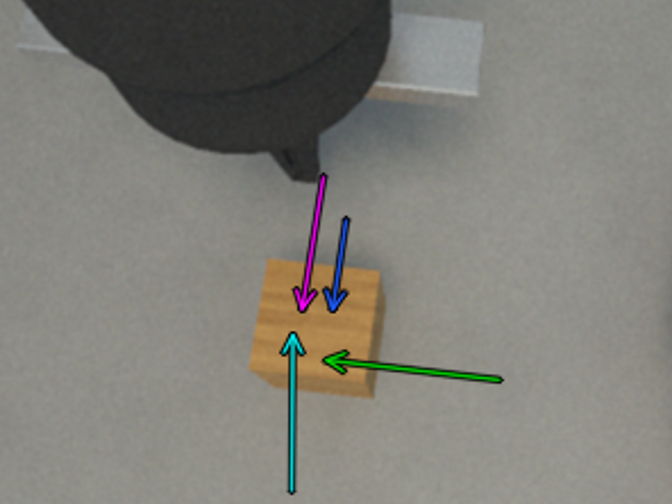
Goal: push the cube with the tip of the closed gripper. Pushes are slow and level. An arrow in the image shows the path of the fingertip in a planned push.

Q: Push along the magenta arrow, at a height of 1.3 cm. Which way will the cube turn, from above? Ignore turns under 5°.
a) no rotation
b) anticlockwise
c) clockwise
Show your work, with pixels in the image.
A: The push goes from (323, 176) to (302, 308).
In the image, it goes mostly down.
The center of mass is at (323, 333).
The push's line passes left of the center of mass.
Pushing down, left of the center of mass, turns it counterclockwise.
Answer: b
